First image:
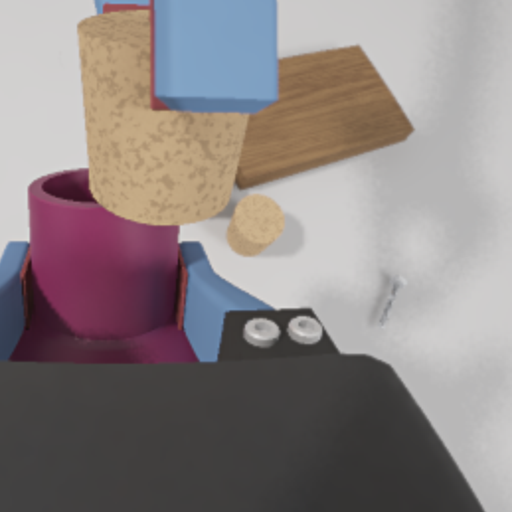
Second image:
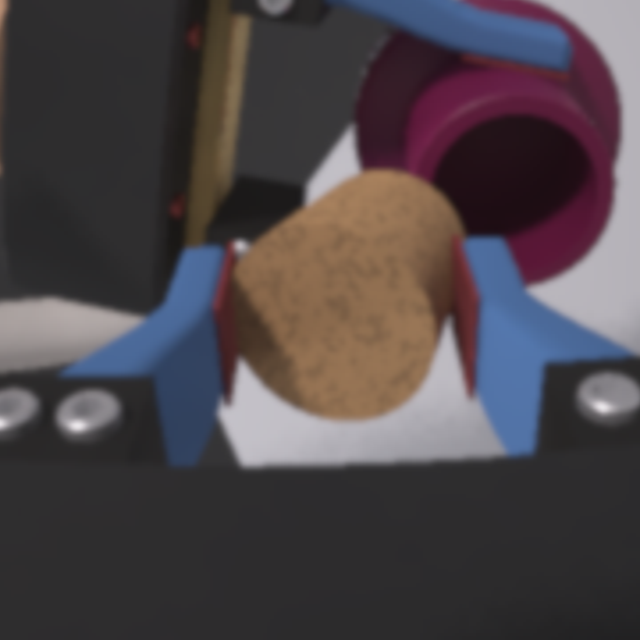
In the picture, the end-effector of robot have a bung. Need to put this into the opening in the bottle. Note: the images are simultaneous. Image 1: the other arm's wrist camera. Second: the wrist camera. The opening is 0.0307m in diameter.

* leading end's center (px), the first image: (160, 184)
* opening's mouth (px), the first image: (104, 184)
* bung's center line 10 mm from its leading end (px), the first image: (163, 138)
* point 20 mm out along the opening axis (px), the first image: (104, 102)
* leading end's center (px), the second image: (387, 247)
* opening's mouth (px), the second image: (514, 196)
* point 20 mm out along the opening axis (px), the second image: (532, 242)
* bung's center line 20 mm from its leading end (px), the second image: (352, 295)
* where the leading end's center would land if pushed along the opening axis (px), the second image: (387, 234)
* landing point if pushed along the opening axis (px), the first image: (159, 212)
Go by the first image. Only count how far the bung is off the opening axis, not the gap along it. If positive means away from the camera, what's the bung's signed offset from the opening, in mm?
-20 mm
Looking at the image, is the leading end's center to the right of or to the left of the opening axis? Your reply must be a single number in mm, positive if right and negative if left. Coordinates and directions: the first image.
12
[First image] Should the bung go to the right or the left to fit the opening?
It should go to the left.
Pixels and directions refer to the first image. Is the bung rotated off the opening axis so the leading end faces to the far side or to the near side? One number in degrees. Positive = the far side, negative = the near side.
16
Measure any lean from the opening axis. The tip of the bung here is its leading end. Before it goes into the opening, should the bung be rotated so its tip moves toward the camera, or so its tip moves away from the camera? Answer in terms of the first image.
It should be rotated so its tip moves toward the camera.
